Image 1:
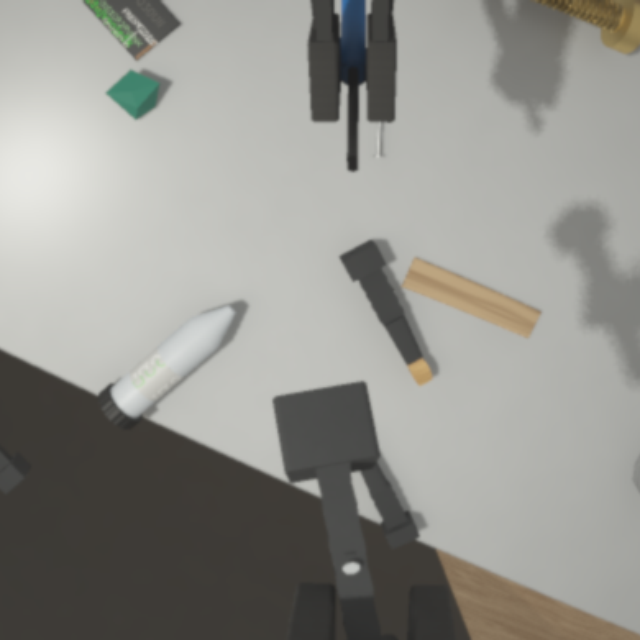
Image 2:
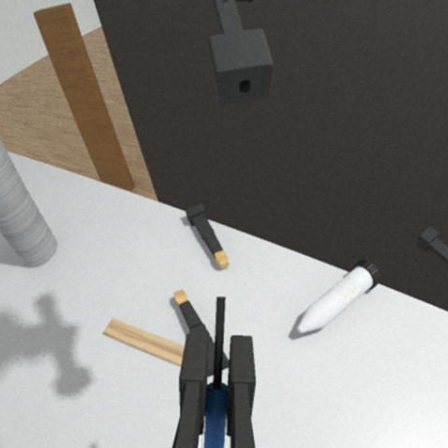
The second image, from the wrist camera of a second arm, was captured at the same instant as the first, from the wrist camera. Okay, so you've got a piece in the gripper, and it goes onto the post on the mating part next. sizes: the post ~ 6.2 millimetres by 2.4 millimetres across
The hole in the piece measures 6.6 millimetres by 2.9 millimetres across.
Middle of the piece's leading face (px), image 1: (319, 401)
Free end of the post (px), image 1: (352, 163)
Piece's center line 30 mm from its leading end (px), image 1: (354, 591)
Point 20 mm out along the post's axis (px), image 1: (351, 250)
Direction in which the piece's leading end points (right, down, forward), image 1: [-0.18, -0.97, 0.15]
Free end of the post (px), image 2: (221, 296)
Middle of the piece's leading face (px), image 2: (244, 86)
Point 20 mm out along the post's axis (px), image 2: (223, 221)
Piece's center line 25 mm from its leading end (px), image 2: (226, 13)
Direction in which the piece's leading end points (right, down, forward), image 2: [0.16, 0.98, -0.08]
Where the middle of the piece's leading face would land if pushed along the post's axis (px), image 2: (240, 301)
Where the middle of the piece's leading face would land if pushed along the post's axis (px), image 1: (327, 124)
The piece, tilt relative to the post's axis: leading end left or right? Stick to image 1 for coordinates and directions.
Left
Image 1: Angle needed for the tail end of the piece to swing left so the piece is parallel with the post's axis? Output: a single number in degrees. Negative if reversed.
11.6
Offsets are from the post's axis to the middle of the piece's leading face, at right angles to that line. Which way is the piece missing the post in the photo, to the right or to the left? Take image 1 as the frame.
It's missing it to the left.
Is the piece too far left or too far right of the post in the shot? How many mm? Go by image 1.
Left, 5 mm
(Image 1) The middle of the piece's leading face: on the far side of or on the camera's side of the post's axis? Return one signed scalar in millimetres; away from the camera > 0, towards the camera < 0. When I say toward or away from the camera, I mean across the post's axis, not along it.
-13
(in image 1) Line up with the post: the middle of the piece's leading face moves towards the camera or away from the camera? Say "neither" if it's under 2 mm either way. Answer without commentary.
Away
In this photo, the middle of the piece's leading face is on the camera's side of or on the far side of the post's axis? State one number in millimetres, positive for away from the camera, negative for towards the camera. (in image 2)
-13
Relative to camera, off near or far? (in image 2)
Near
